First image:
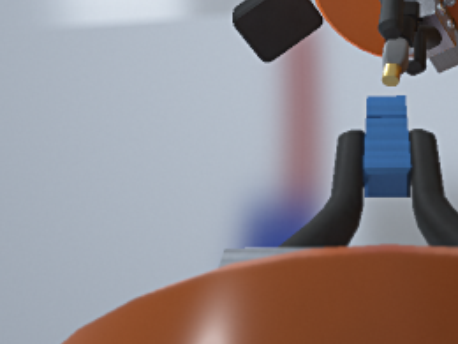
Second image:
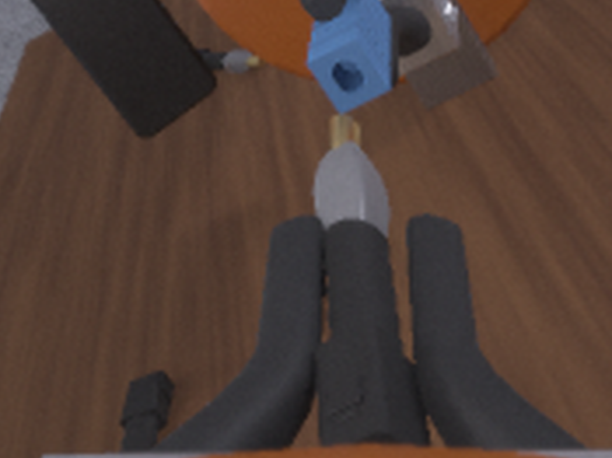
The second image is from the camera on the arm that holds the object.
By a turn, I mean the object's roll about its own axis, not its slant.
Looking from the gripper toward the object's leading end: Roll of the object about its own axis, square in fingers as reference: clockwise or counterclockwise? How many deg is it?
31° counterclockwise

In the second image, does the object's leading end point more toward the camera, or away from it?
Away

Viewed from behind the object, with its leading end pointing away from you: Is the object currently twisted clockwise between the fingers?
No
